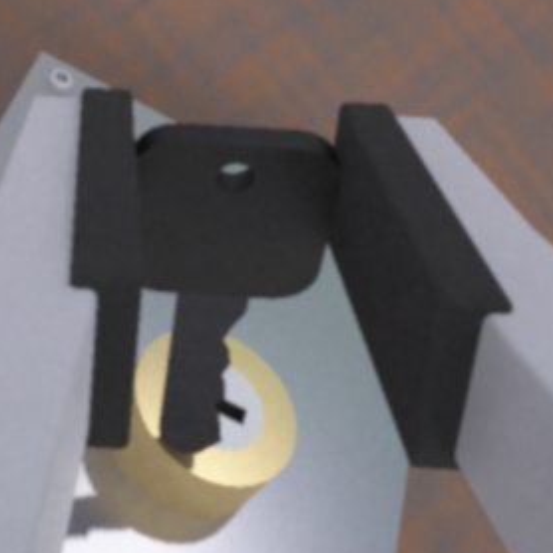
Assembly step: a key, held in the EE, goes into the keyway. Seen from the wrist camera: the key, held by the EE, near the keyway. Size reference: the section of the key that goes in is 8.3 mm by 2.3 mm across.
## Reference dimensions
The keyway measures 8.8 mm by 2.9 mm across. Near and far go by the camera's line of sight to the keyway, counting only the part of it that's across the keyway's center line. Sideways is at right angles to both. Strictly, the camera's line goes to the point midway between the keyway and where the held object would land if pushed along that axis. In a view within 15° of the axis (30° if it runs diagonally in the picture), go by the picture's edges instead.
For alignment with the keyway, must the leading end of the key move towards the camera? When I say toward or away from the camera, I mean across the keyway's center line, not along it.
No

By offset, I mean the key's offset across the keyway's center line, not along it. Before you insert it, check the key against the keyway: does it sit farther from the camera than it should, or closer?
Closer

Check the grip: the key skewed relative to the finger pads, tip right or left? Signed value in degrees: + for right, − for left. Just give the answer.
0

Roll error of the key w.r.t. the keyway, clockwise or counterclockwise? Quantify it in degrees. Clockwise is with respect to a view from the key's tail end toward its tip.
Counterclockwise, 15 deg

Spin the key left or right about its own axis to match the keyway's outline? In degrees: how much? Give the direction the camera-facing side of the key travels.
Left, 15 deg

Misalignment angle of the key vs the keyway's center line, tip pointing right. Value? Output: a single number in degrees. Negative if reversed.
19

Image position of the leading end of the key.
[187, 446]

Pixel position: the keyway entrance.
[217, 403]

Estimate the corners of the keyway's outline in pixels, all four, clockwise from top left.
[191, 381], [247, 410], [242, 426], [186, 396]

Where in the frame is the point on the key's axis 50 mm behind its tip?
[235, 160]

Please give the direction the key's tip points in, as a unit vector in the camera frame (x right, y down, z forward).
[-0.03, 0.76, 0.65]

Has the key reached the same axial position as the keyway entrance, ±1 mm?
Yes

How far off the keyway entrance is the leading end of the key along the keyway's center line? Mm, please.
0.7 mm

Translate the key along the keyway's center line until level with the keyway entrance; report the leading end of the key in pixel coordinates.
[185, 448]

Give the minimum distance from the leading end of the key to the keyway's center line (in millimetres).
9.7 mm
